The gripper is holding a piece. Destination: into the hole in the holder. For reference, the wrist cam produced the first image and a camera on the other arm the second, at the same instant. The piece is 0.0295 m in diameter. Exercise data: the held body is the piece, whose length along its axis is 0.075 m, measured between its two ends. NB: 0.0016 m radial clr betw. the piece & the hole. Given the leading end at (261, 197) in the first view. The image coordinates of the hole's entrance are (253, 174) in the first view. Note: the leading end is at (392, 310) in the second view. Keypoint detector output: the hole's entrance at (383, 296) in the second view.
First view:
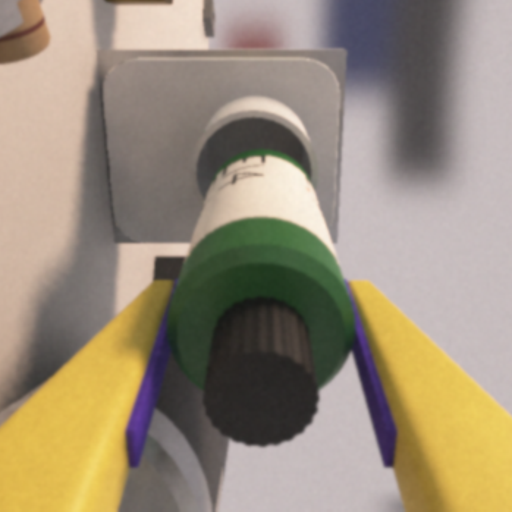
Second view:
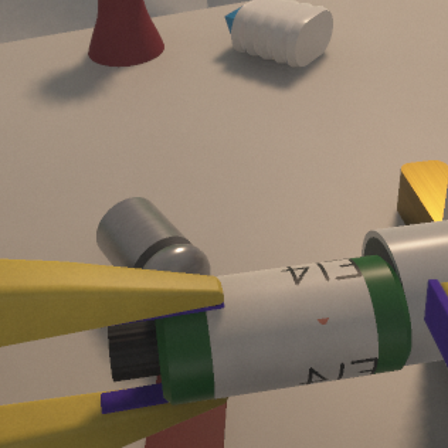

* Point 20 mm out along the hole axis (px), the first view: (252, 198)
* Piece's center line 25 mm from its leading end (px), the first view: (261, 234)
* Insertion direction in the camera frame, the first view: [0.00, -0.26, 0.97]
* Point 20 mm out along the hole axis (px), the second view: (312, 306)
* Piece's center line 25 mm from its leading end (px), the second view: (300, 323)
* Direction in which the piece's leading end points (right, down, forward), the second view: [0.99, -0.11, 0.10]
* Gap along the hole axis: 0.1 mm
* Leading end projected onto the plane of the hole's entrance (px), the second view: (393, 310)
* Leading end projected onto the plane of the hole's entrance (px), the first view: (261, 197)

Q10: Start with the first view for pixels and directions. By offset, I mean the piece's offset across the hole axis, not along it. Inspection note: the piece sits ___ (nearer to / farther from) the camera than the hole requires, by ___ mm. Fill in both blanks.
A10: Farther from, 6.9 mm

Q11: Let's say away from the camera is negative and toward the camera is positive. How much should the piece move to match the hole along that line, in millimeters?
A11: +6.9 mm

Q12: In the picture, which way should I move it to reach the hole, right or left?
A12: left

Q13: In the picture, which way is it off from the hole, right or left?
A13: right
